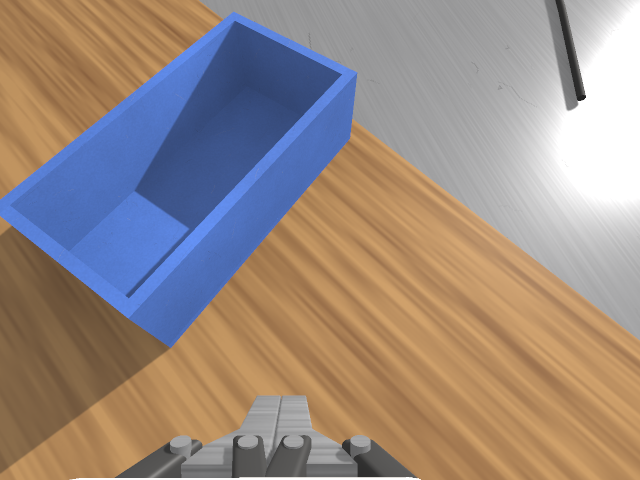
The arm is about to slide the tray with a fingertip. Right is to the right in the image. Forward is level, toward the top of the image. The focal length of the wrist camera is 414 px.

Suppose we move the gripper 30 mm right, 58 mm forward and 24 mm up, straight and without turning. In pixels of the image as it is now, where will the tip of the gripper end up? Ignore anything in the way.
[380, 215]

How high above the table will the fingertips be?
34 mm

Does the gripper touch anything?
No
